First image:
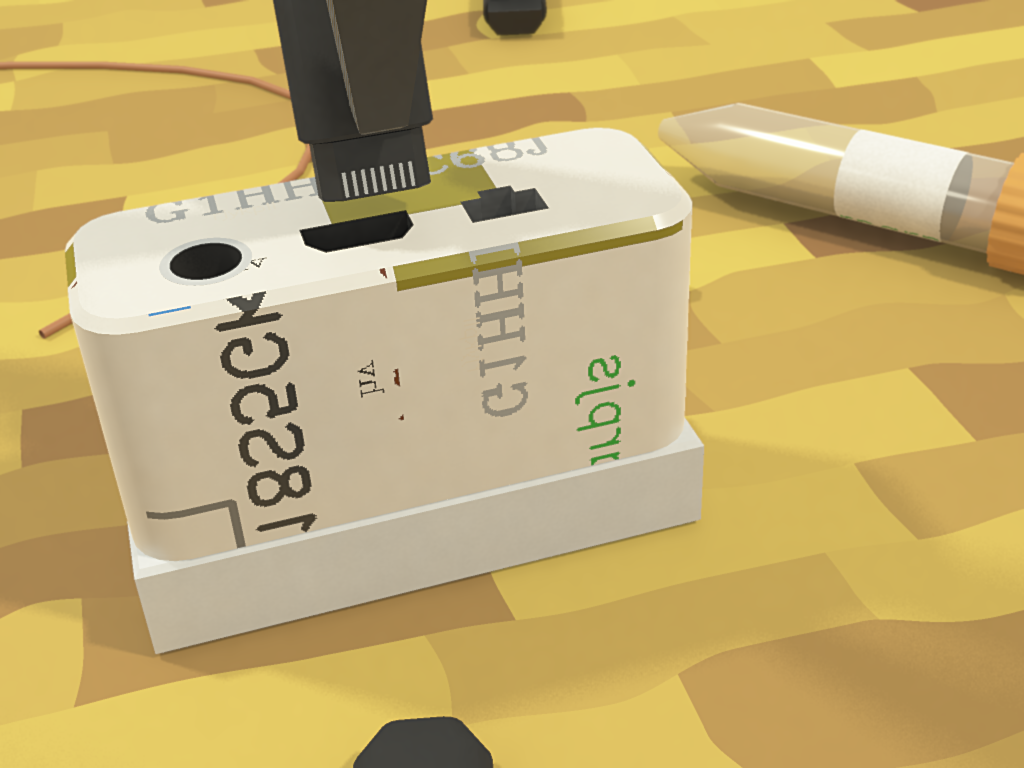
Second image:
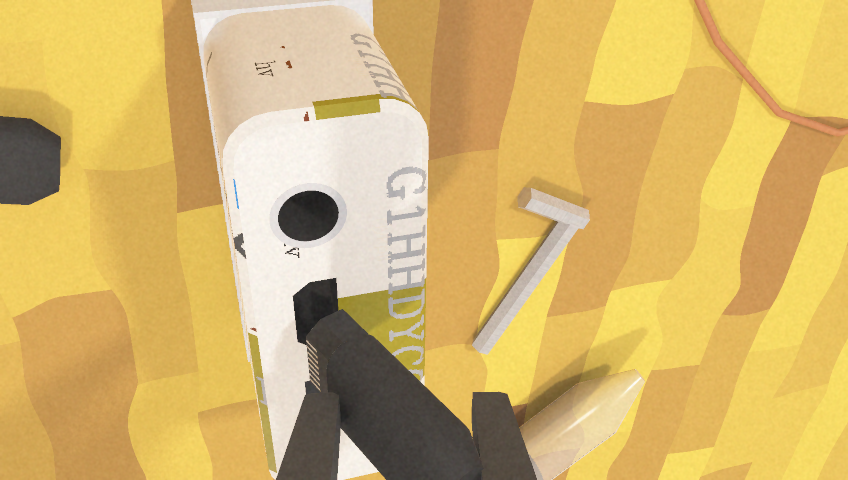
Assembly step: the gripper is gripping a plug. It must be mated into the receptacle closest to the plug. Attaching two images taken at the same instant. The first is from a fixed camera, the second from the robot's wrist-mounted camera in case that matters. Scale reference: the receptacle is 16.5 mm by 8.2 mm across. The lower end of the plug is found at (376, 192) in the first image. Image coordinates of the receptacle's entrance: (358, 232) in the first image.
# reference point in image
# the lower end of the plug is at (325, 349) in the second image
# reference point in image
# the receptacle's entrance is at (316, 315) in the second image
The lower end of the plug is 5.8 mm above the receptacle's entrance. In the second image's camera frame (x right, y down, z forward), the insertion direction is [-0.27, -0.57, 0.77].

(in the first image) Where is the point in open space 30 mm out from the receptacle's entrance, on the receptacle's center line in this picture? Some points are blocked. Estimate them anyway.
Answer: (334, 39)
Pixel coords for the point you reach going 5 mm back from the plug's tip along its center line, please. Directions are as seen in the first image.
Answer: (371, 158)
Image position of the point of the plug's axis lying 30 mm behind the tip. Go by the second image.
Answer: (425, 454)
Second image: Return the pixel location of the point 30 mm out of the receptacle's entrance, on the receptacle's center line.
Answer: (350, 436)
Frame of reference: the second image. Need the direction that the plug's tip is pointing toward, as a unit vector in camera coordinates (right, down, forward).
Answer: [-0.61, -0.48, 0.63]
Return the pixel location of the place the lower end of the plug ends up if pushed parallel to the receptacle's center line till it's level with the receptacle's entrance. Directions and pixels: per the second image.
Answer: (320, 328)
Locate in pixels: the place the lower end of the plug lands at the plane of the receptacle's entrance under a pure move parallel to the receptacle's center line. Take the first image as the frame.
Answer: (380, 227)
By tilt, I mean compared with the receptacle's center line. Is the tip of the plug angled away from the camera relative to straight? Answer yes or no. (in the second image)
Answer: no
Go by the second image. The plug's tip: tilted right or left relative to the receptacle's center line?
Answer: left
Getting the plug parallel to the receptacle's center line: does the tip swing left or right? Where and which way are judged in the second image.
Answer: right
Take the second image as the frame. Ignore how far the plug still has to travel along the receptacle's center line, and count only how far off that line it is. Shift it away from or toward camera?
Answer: Toward
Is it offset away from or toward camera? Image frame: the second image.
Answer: Away
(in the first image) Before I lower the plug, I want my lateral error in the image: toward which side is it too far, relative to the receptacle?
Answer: The right.
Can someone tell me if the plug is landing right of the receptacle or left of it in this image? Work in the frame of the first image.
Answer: It's landing right of it.
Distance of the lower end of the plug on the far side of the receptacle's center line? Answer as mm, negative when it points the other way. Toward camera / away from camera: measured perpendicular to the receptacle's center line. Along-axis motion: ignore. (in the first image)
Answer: 0.9
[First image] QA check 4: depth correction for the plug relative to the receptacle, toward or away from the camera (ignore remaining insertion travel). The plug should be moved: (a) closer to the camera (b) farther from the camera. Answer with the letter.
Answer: a
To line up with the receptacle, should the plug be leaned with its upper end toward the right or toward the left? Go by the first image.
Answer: Its upper end should be leaned toward the right.
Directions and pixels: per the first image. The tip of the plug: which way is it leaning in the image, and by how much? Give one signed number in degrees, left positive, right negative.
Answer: -3°
